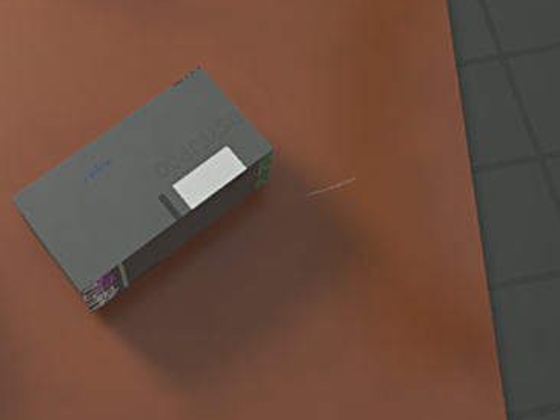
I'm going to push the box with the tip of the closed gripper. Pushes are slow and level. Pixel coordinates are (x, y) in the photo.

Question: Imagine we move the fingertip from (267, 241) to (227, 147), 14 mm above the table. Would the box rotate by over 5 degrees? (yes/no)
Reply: yes
